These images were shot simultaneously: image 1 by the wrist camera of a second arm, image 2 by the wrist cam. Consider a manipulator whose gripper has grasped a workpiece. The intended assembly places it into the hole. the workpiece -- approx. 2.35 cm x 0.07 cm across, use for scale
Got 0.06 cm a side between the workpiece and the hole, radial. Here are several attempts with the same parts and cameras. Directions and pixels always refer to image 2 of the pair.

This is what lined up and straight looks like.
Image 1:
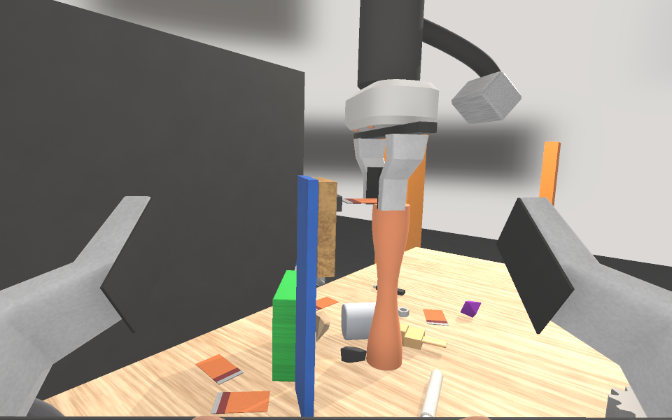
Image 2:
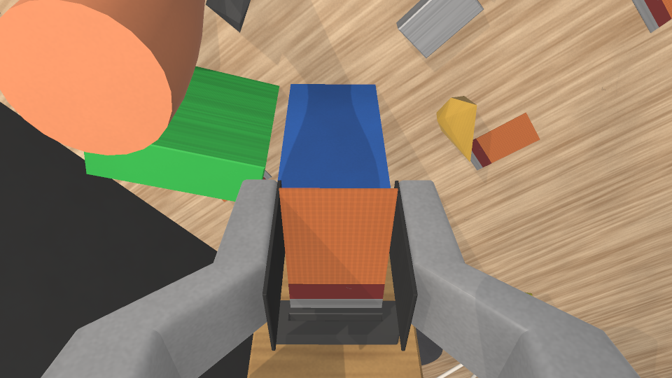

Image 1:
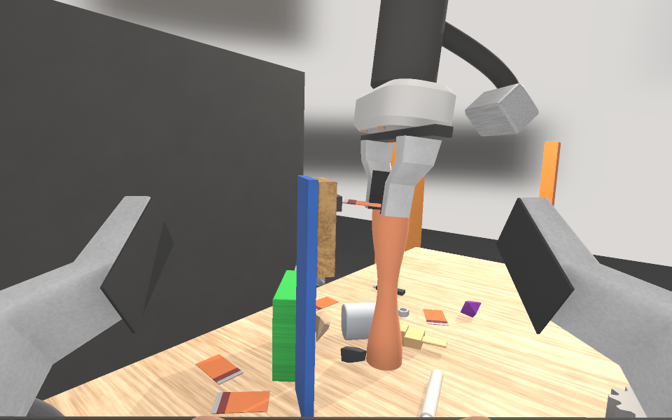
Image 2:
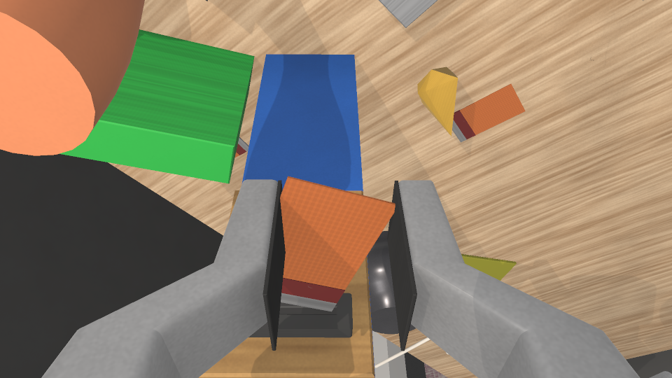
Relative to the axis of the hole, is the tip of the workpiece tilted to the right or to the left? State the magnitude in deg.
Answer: Left, 20°
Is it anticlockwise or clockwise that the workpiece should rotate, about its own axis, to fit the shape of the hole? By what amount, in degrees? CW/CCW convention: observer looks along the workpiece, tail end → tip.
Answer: 0°
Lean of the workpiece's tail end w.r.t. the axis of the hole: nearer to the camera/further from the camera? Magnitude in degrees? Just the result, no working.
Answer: Further, 1°
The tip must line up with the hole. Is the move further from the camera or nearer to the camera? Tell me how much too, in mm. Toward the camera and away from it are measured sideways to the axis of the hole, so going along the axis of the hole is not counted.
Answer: Further, 0.2 mm
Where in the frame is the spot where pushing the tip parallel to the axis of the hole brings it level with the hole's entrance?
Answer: (289, 311)

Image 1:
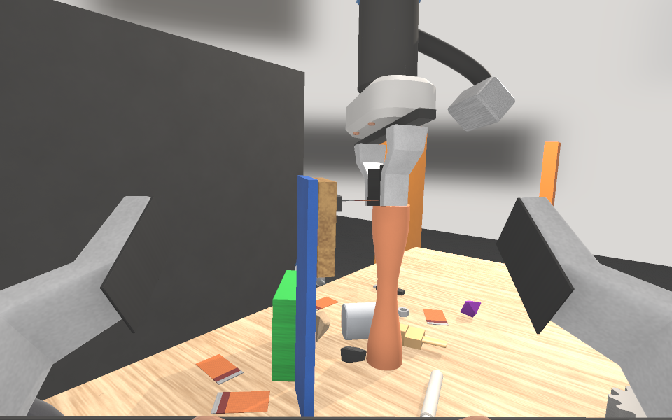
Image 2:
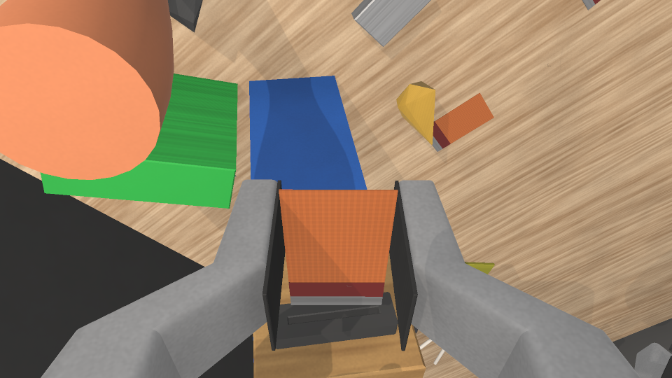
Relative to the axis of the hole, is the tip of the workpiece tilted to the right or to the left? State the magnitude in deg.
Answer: 0°
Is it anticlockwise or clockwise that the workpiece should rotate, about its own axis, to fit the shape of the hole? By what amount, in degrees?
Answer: Anticlockwise, 8°
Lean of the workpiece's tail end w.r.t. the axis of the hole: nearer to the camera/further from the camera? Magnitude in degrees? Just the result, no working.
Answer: 0°
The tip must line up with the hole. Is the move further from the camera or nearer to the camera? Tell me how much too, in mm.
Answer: Further, 0.3 mm
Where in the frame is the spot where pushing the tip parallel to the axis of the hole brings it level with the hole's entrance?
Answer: (335, 316)
